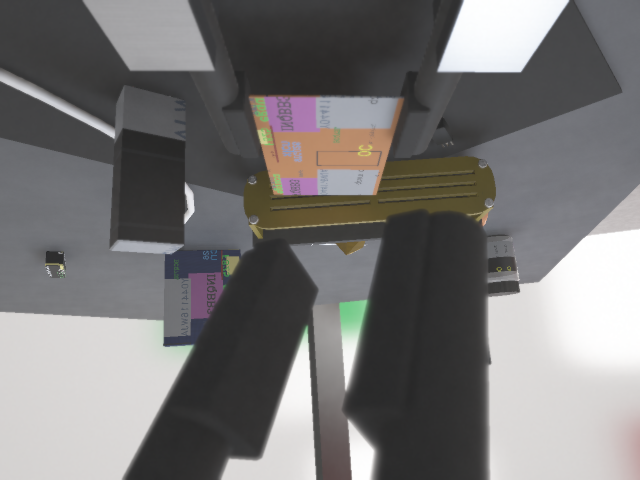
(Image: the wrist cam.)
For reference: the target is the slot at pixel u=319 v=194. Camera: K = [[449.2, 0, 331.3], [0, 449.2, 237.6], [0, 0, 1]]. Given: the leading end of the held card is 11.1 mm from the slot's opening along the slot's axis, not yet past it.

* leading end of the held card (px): (325, 194)
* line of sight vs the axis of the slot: 19 degrees
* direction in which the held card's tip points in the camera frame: [-0.02, 0.30, 0.95]
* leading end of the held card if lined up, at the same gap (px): (318, 187)
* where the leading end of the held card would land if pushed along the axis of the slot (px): (325, 200)
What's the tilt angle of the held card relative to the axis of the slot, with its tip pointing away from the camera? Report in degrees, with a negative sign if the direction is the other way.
-4
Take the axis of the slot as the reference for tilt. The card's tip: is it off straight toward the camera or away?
Toward, by 4°.
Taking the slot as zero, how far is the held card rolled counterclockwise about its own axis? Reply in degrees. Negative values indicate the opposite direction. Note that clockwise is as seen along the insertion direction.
-4
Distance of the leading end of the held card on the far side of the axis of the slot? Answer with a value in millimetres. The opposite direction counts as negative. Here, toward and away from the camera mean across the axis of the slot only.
-4
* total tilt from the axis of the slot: 4 degrees
